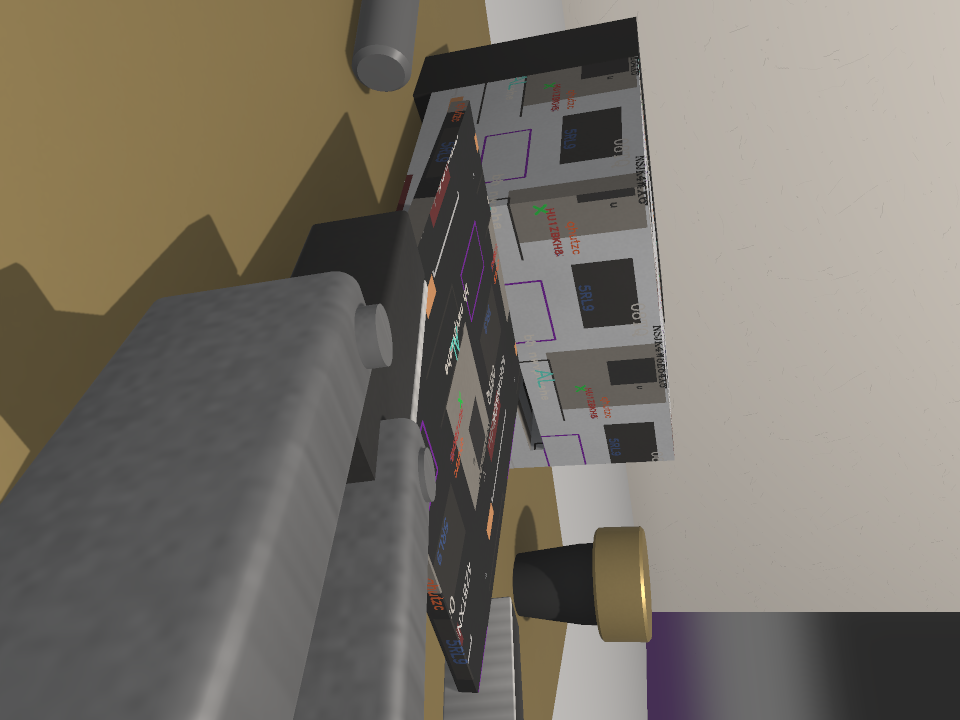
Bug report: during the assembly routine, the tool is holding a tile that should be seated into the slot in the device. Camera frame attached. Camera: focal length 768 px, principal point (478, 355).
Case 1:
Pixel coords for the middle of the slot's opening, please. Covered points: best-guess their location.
(512, 369)

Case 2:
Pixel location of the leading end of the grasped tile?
(491, 255)

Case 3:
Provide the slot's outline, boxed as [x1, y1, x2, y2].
[470, 264, 544, 450]

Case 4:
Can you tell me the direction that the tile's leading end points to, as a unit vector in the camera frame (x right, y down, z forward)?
[0.13, -0.65, 0.75]

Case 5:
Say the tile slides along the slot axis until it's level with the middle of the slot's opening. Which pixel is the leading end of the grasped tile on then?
(492, 244)

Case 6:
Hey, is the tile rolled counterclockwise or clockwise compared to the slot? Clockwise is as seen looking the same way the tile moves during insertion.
Clockwise

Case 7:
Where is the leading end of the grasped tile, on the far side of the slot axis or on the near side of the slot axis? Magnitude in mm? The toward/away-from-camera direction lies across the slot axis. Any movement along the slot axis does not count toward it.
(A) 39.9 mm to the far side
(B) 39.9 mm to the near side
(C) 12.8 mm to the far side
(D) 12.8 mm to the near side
B

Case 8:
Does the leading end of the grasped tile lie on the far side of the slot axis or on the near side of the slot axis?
Near side

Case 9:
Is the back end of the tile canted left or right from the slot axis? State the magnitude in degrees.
2° left

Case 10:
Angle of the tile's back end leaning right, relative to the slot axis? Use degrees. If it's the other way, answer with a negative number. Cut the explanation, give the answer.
-2

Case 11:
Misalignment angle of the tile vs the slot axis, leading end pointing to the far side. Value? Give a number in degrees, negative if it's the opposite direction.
+6

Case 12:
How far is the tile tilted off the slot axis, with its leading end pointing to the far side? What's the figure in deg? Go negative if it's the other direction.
+6
